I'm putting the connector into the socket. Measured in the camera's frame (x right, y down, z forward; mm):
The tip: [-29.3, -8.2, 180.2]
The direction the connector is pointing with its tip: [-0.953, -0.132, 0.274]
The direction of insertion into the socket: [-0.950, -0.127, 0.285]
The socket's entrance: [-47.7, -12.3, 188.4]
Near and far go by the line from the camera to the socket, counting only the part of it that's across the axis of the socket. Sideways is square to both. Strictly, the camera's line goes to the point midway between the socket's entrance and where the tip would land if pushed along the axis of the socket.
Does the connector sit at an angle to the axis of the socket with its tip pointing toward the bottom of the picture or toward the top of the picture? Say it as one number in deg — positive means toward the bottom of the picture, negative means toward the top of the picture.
0
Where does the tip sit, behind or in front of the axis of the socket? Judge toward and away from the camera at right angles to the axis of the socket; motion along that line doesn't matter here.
In front
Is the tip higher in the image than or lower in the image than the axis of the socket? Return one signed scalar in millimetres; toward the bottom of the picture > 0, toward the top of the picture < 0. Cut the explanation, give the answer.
1.5
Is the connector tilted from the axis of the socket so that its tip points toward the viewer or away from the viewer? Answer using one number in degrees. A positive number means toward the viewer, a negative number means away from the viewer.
1
